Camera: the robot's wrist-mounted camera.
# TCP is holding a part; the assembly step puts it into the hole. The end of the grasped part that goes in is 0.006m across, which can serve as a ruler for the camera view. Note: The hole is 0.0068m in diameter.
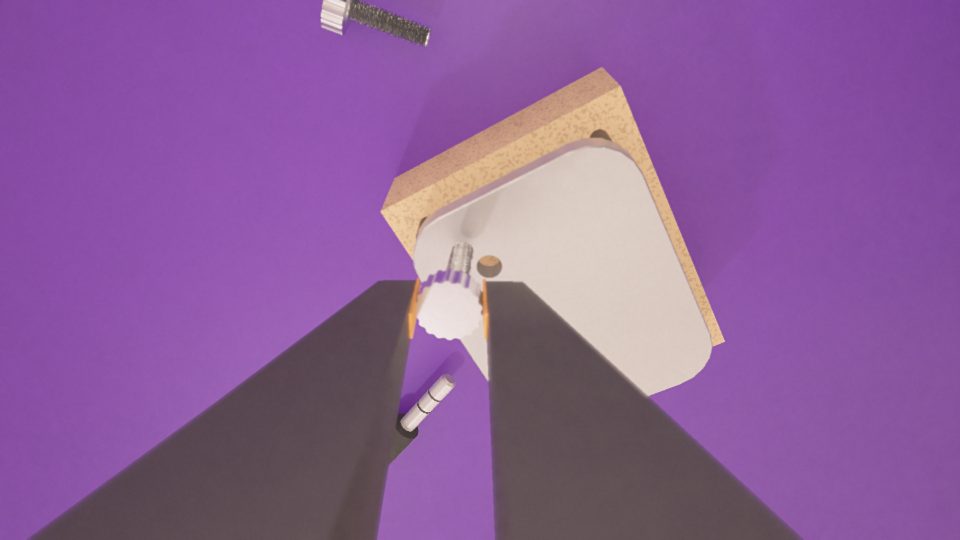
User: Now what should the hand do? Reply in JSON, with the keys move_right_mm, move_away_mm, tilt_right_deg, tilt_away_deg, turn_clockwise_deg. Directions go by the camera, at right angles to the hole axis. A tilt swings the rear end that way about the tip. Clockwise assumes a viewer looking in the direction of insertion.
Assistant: {"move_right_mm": 6.9, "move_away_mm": 6.1, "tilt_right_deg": 4, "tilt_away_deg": 0, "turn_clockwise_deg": 0}
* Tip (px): (462, 252)
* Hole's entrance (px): (489, 266)
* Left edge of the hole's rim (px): (476, 266)
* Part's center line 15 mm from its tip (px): (455, 281)
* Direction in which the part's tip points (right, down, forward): [0.10, -0.49, 0.86]
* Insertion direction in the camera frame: [0.03, -0.49, 0.87]
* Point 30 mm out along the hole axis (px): (489, 332)
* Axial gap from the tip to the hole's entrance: 4 mm
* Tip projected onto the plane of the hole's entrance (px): (463, 244)
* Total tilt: 4°
